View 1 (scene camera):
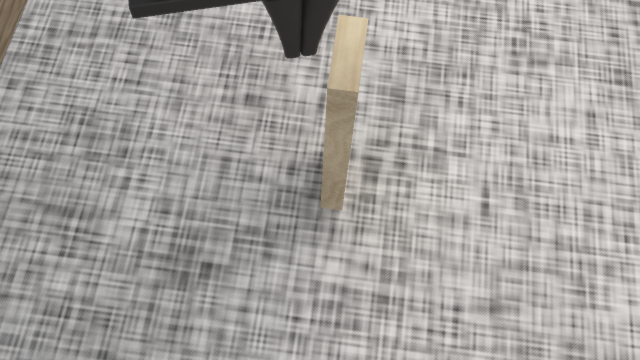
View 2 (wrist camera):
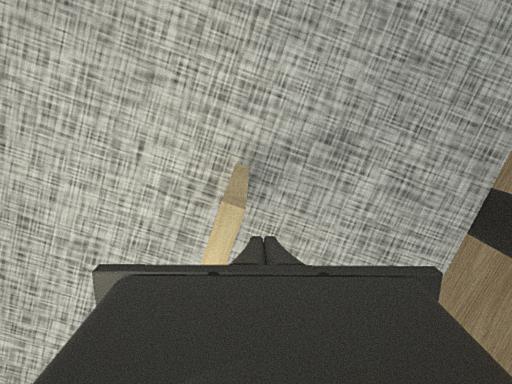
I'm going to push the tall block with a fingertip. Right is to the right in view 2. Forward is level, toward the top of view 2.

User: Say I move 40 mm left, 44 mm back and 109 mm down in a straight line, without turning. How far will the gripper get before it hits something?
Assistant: About 22 mm
